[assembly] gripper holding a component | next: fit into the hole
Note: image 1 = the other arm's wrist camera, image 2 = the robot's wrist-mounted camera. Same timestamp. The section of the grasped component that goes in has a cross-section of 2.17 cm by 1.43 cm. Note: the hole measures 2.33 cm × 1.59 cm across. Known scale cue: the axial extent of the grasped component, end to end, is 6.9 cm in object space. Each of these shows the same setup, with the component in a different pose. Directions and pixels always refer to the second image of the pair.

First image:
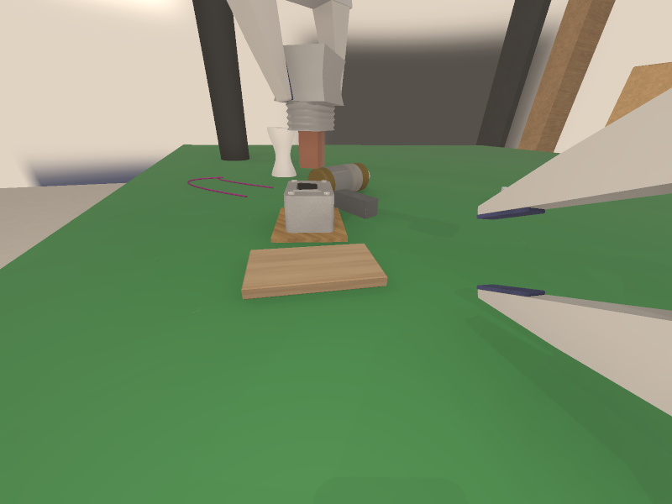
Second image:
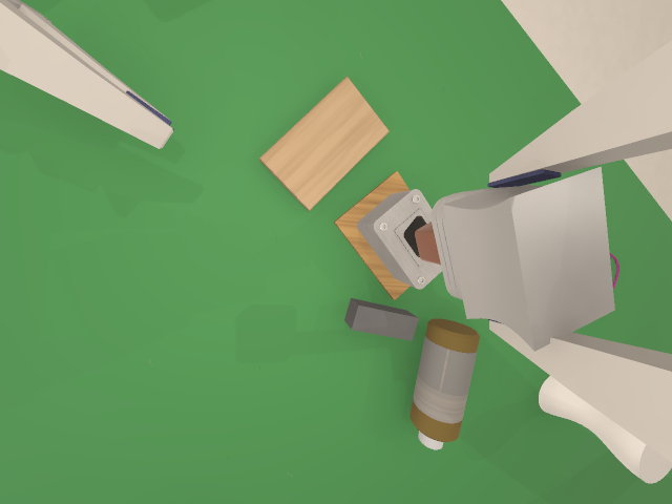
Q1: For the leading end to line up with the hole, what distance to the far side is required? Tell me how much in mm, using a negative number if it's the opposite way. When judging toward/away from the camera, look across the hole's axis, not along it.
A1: 5.1
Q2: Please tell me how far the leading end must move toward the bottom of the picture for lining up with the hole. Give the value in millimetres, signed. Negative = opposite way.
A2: -1.9
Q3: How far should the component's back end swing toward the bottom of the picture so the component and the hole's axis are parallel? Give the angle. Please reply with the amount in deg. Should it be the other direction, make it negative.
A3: 0.4
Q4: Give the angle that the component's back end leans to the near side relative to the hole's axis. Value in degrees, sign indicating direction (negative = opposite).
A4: -0.1
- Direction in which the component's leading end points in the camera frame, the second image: [-0.26, -0.11, 0.96]
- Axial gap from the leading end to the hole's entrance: 15.7 mm

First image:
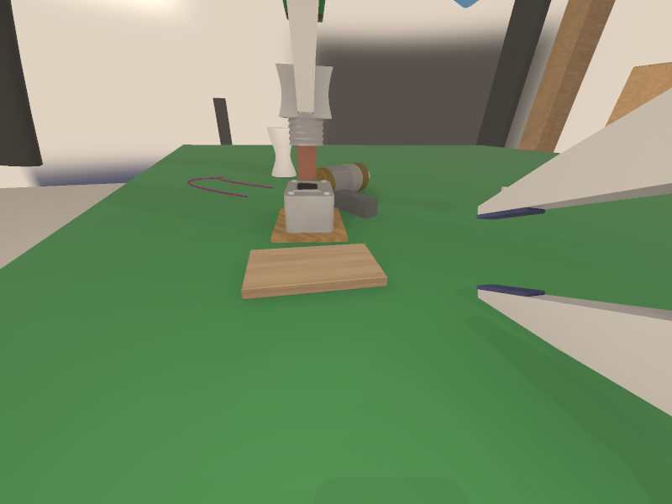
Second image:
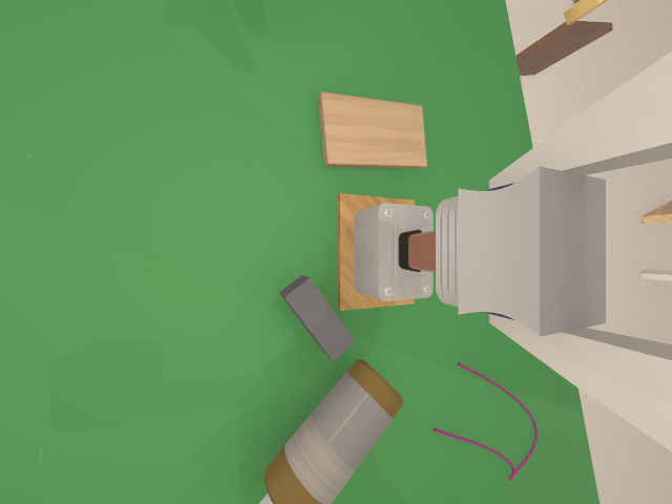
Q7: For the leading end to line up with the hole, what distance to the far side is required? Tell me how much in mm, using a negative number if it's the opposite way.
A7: 0.2
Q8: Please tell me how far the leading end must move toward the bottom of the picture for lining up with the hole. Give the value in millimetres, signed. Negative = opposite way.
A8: -0.4
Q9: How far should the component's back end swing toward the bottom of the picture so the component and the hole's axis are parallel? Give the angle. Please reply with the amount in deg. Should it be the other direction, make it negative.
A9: -0.1
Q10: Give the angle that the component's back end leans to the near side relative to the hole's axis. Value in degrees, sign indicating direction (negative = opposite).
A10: 0.0
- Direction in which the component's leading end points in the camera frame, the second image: [-0.39, 0.00, 0.92]
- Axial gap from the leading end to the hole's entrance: 6.6 mm

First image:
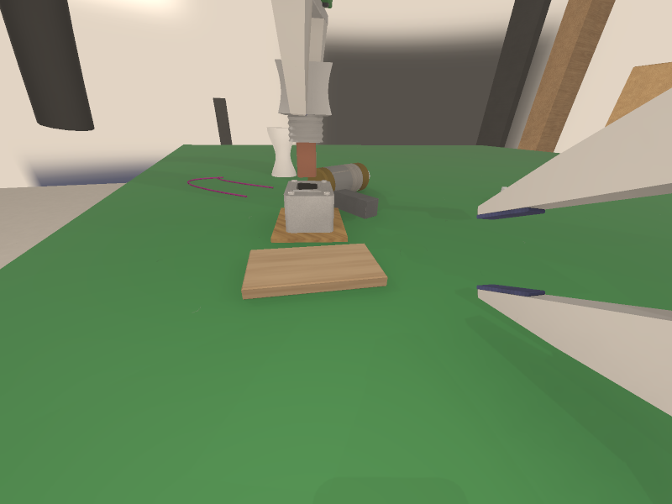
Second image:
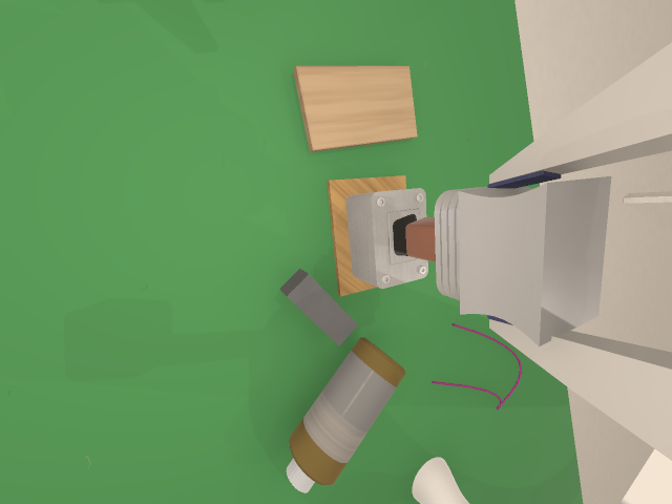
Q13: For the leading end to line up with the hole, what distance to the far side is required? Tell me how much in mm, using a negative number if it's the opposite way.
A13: -0.2
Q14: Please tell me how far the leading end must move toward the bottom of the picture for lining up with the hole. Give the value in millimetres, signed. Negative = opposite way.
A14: -0.6
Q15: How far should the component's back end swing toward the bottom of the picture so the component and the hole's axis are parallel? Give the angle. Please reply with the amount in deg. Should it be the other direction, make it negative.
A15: 0.1
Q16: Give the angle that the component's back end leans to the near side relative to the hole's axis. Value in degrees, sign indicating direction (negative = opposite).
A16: 0.0
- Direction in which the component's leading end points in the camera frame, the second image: [-0.42, -0.13, 0.90]
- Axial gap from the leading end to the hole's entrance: 8.7 mm

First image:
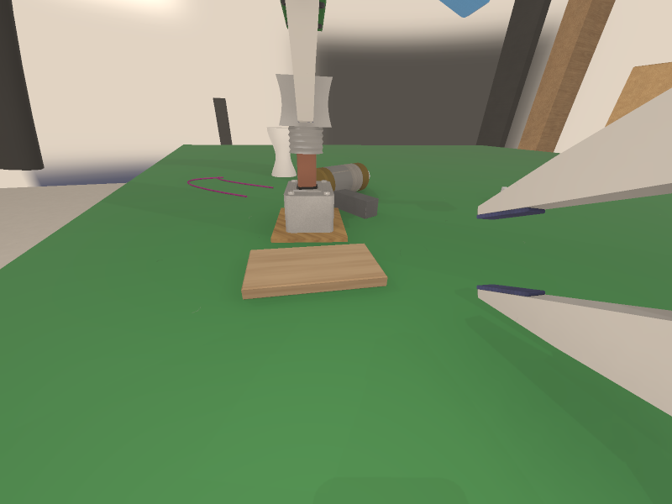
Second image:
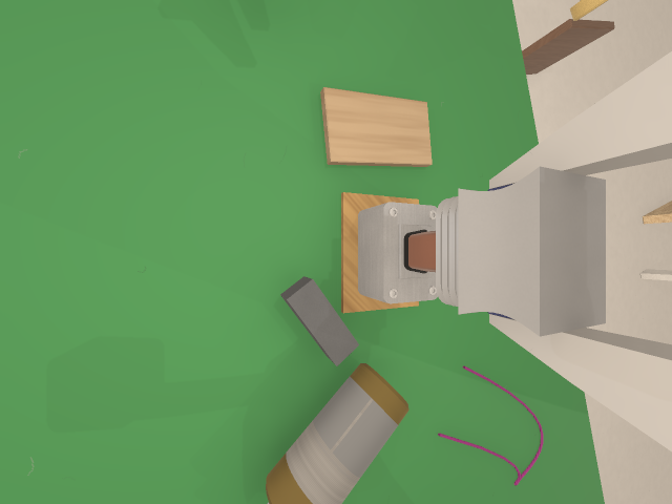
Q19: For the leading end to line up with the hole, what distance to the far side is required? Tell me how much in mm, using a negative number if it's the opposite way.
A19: 0.0
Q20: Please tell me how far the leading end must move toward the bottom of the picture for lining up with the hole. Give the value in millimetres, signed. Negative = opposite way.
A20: 0.0
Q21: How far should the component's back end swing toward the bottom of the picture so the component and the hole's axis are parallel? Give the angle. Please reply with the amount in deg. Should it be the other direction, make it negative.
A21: 0.0
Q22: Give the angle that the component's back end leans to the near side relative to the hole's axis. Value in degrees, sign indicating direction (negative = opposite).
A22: 0.0
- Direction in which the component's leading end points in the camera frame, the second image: [-0.39, 0.00, 0.92]
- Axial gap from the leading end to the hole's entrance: 1.5 mm

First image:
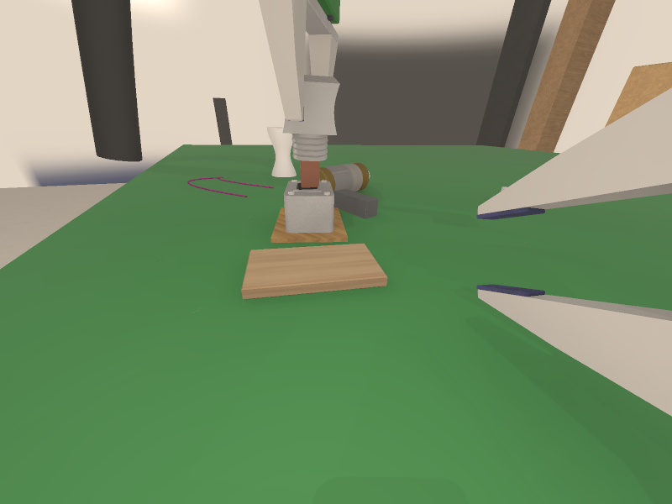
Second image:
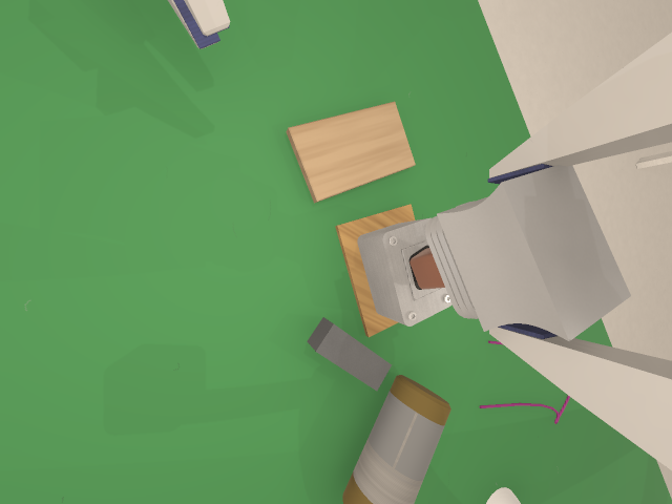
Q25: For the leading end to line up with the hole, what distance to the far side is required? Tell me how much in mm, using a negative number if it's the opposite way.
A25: 2.3
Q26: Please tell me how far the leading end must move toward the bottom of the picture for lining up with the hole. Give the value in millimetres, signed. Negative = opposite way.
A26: -0.9
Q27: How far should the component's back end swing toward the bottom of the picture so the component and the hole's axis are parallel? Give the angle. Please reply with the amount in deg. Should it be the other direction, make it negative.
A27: 10.5
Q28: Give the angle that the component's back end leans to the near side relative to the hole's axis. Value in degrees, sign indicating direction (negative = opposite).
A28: 5.2
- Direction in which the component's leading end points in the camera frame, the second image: [-0.31, 0.19, 0.93]
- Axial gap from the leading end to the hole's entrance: 3.0 mm

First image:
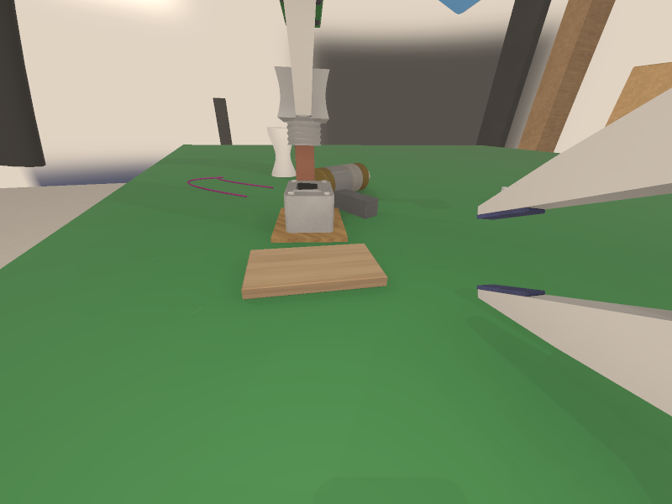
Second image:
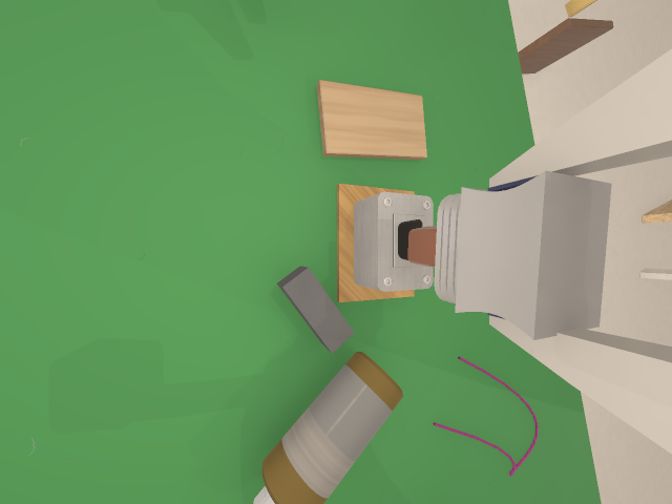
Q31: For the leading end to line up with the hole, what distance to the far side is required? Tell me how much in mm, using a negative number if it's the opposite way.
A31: -1.1
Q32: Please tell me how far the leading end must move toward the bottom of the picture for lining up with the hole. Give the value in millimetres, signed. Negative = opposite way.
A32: -3.1
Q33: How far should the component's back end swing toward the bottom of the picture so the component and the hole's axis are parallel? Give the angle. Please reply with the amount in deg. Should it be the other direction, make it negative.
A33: -3.7
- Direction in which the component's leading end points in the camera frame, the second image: [-0.39, -0.06, 0.92]
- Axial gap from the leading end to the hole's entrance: 5.0 mm
